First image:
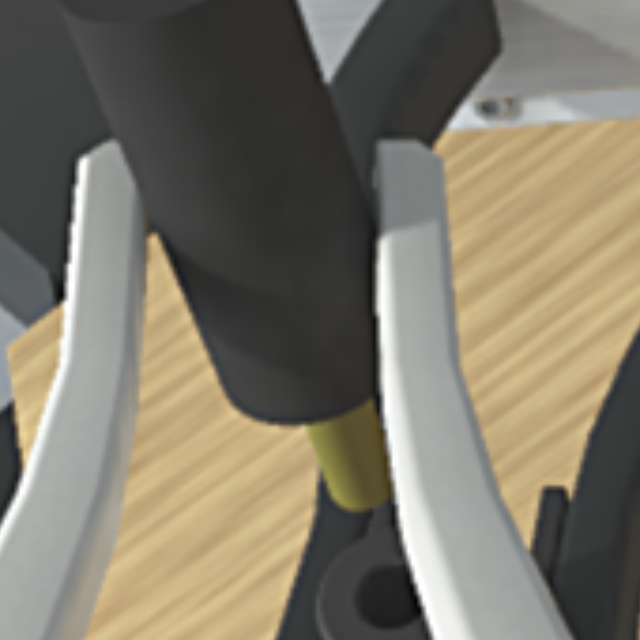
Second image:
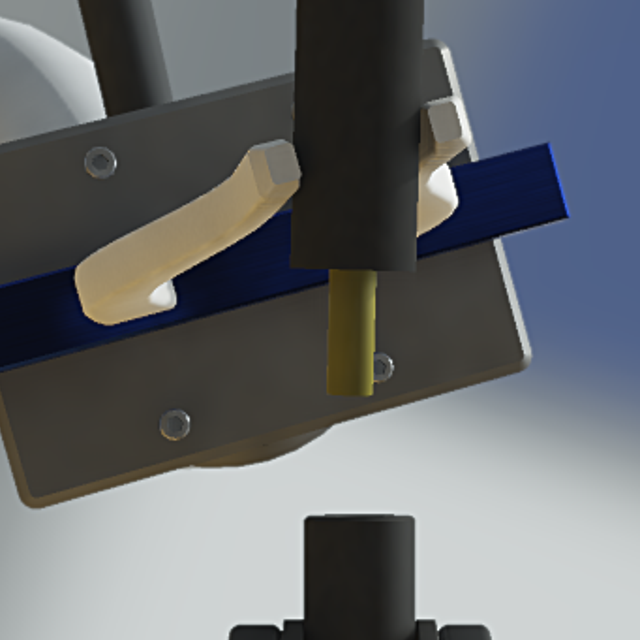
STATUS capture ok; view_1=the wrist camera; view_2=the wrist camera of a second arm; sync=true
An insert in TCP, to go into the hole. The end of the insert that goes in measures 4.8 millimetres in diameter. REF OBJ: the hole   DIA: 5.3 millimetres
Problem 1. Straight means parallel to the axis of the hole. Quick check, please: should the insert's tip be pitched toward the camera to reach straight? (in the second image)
Yes

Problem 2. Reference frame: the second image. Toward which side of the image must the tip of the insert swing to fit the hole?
Right

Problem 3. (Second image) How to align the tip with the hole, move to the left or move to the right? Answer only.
Right

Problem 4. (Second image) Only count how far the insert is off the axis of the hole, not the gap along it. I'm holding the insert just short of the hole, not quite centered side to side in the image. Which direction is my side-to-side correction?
Rightward.

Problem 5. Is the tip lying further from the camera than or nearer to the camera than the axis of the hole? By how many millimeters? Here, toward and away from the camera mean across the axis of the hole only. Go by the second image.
Nearer, 0.7 mm

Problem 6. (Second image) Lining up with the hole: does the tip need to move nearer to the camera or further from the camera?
Further

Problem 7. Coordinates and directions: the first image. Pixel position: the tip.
[365, 484]

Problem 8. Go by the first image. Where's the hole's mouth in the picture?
[393, 594]

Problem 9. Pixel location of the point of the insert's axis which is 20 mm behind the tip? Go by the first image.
[283, 271]

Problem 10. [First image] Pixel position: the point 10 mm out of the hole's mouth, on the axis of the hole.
[358, 514]

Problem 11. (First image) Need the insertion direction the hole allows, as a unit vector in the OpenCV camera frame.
[0.28, 0.73, 0.63]

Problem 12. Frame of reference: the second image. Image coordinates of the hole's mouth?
[359, 515]

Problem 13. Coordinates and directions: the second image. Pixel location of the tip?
[349, 394]

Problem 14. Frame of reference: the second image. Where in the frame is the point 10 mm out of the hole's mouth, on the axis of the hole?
[359, 419]

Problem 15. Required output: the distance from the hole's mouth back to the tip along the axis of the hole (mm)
12.6 mm

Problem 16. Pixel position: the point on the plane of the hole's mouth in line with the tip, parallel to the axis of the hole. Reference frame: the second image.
[349, 515]

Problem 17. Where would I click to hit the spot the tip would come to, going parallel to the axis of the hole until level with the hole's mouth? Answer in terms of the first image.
[409, 586]
